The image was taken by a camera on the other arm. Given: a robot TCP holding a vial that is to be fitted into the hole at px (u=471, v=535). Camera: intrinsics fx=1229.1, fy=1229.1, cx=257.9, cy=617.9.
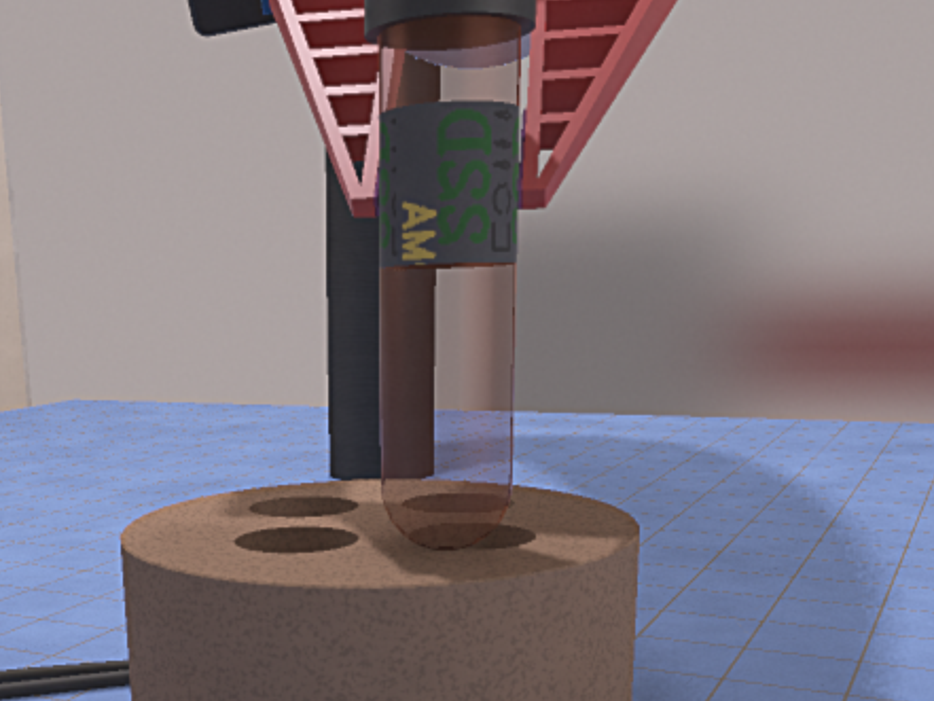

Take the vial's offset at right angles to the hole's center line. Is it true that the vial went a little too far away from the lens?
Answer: No
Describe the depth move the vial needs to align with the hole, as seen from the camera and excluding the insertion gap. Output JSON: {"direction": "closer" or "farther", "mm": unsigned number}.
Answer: {"direction": "farther", "mm": 12.7}
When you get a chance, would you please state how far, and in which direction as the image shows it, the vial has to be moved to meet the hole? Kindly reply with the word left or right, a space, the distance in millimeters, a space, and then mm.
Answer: right 4.9 mm
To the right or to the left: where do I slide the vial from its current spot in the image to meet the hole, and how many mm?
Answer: To the right, 4.9 mm
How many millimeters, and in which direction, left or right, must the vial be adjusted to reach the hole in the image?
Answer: 4.9 mm, right
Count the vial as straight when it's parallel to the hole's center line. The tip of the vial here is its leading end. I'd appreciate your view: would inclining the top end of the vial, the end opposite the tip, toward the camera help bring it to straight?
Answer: Yes
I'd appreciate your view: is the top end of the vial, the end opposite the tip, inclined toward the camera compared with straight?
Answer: No
